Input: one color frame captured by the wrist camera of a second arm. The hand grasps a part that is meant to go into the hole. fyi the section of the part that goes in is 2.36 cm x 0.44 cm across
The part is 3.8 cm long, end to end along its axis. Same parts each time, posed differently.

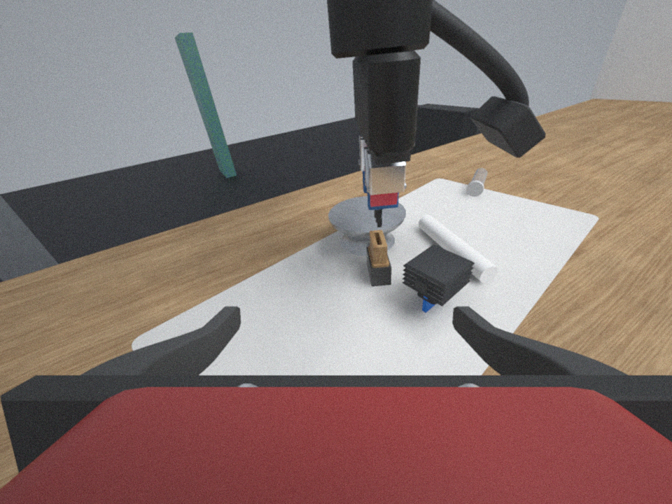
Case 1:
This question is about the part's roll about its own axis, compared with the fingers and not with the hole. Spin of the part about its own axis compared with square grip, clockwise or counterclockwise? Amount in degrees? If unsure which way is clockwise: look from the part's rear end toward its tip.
0°
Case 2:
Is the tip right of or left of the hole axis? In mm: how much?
0.0 mm
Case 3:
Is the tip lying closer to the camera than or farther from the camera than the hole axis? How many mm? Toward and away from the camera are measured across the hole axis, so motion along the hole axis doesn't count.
0.0 mm
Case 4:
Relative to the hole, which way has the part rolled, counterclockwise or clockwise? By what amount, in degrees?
0°
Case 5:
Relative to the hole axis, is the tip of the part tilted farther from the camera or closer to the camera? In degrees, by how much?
0°

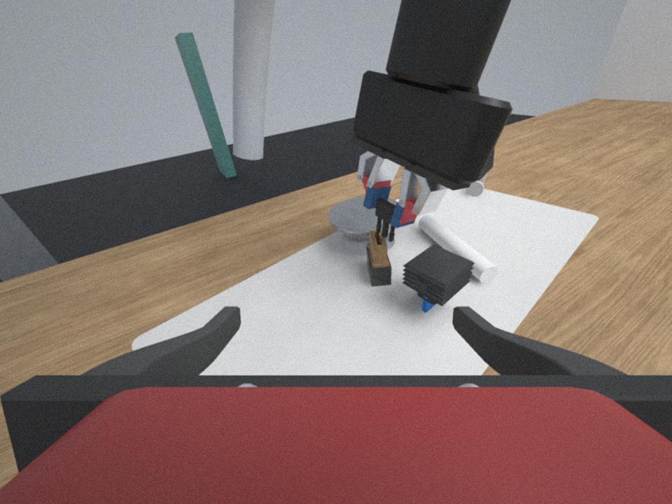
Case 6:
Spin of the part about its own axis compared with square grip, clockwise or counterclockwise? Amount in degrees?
clockwise, 2°
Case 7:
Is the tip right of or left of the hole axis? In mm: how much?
right, 6.4 mm
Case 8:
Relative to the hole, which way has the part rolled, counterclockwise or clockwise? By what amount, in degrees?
counterclockwise, 33°
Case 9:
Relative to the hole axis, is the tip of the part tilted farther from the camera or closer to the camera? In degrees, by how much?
farther, 1°

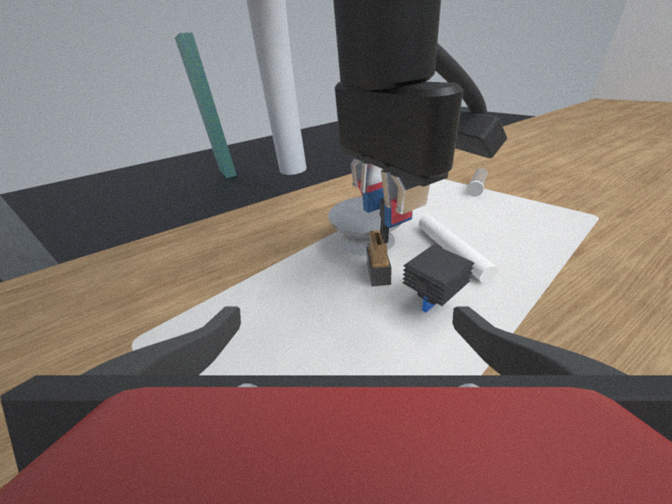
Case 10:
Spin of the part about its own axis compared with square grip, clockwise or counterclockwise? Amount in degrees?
clockwise, 26°
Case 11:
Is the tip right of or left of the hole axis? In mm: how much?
right, 5.8 mm
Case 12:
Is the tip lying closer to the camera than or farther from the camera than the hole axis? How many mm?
closer, 2.9 mm
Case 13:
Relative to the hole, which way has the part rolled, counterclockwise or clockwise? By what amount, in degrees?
counterclockwise, 1°
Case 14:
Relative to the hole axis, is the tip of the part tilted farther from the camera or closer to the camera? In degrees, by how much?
closer, 6°

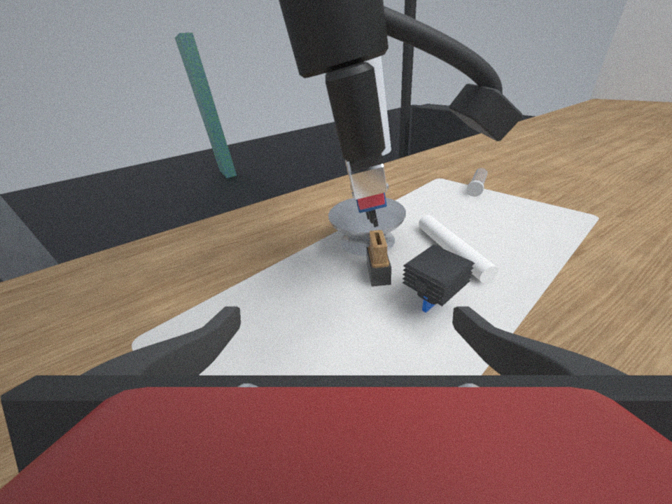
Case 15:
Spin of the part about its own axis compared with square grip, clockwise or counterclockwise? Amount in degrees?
counterclockwise, 13°
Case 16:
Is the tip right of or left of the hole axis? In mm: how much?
left, 5.3 mm
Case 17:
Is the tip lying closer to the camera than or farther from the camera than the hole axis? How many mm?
farther, 6.3 mm
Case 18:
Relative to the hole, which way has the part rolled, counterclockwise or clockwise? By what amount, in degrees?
counterclockwise, 13°
